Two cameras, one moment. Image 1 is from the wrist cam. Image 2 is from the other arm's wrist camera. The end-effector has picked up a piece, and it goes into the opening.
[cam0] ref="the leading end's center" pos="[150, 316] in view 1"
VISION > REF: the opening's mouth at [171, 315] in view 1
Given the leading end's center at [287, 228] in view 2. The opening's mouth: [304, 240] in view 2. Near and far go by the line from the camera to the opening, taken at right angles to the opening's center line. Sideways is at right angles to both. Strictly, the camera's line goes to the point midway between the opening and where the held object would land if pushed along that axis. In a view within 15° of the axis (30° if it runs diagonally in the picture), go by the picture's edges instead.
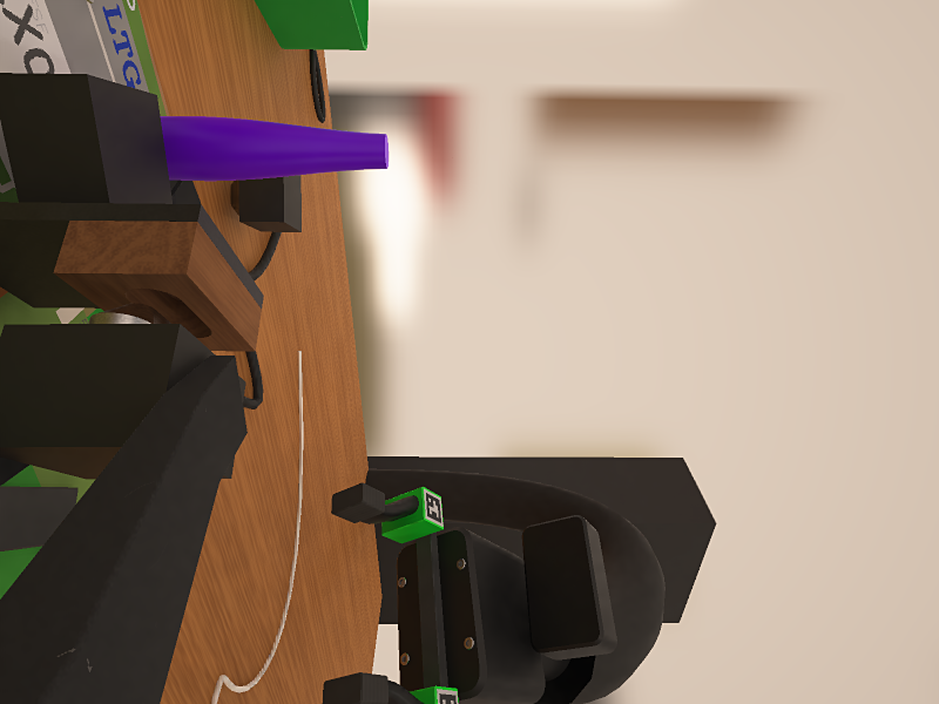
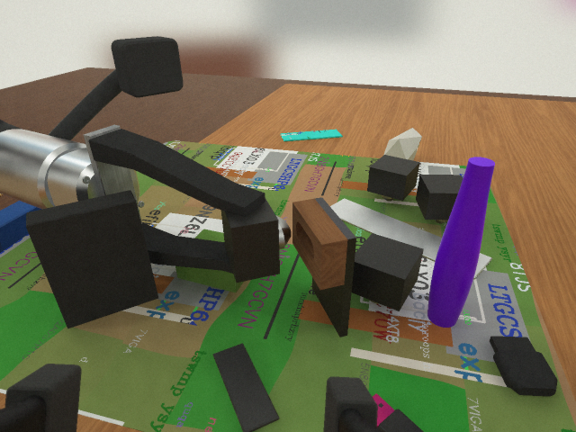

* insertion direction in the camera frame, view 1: [0.00, -0.93, 0.37]
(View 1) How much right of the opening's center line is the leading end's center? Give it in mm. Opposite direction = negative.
-4.3
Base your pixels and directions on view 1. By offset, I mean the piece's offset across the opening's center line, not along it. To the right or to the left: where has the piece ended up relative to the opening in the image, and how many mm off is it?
To the left, 4.3 mm
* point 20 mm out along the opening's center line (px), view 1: [155, 390]
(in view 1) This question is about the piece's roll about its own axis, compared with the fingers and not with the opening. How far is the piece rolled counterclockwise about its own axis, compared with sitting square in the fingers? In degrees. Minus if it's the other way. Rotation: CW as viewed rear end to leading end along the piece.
0
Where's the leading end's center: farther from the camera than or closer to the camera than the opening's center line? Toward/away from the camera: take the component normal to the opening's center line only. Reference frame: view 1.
closer
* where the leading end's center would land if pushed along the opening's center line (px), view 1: [155, 293]
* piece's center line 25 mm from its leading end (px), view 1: [126, 422]
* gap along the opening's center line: 5.9 mm
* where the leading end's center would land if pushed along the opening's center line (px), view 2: [297, 226]
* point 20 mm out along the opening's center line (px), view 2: [269, 247]
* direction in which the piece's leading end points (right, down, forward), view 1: [0.00, -0.93, 0.37]
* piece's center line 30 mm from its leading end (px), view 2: [235, 237]
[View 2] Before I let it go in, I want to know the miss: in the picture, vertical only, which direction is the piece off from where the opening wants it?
Up
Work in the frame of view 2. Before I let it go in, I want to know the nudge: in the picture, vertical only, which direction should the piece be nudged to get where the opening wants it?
Down
